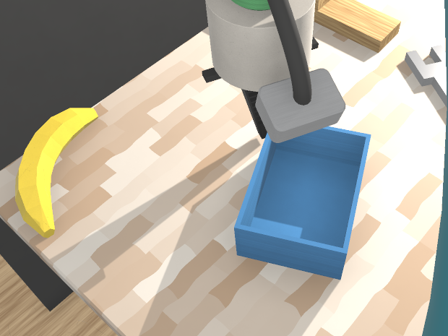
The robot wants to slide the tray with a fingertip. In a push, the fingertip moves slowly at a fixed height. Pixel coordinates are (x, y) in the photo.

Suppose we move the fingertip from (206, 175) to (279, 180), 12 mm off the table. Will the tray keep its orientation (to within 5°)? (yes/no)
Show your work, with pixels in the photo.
In the photo, it goes mostly right.
The center of mass is at (304, 197).
The push's line passes above the center of mass.
Pushing right, above the center of mass, turns it clockwise.
Answer: no
